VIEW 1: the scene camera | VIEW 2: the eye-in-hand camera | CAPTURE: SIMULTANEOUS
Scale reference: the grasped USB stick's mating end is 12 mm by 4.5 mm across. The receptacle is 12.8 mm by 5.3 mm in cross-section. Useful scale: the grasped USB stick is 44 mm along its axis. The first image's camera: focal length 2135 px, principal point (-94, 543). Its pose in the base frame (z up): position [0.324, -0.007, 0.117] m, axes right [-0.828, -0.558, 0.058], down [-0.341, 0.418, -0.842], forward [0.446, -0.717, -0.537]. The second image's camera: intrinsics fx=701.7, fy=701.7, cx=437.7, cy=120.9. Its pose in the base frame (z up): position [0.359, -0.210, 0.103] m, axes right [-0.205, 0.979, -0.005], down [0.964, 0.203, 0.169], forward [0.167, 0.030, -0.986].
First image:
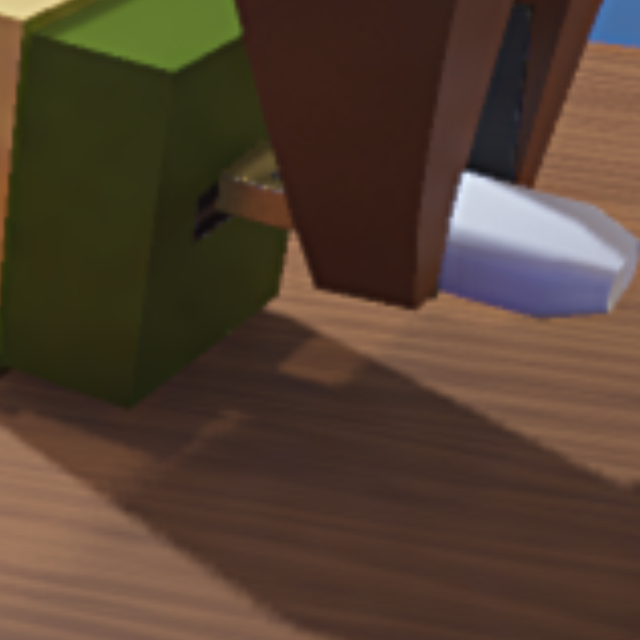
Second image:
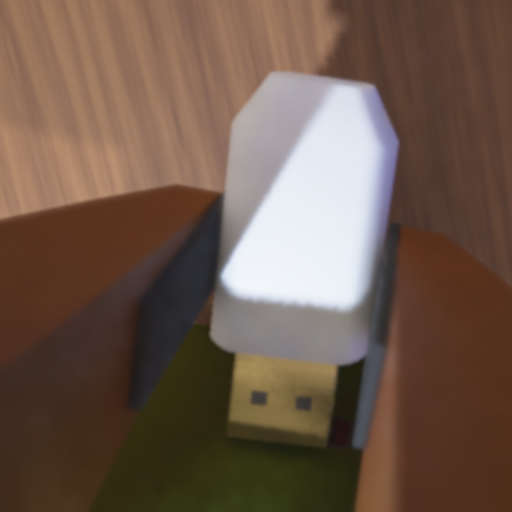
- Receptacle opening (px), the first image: (222, 201)
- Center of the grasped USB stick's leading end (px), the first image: (237, 173)
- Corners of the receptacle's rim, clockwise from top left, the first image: (199, 197), (250, 163), (244, 205), (193, 240)
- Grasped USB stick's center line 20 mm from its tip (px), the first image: (405, 218)
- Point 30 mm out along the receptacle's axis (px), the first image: (472, 276)
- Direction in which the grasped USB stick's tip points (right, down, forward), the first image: [-0.86, -0.32, 0.40]
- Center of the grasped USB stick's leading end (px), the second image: (279, 432)
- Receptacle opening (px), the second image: (299, 425)
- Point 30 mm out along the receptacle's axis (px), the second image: (342, 202)
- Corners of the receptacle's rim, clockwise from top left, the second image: (255, 403), (351, 422), (346, 447), (244, 427)
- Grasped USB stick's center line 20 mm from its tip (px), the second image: (298, 280)
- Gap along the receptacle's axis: 0 mm
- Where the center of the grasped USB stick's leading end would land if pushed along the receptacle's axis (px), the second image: (279, 435)
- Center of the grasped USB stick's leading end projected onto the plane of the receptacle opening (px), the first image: (233, 172)
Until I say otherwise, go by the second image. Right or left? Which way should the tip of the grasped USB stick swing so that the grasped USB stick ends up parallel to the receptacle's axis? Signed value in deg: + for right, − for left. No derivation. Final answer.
-3
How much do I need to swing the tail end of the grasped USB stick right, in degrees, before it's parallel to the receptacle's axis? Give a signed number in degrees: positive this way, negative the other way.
3
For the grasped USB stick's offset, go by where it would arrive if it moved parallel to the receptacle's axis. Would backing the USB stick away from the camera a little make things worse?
No
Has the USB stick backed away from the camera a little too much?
No
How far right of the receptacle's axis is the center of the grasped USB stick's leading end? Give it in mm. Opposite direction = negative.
-2
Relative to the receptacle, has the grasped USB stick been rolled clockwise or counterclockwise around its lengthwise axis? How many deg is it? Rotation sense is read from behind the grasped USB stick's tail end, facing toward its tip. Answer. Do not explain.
2° counterclockwise
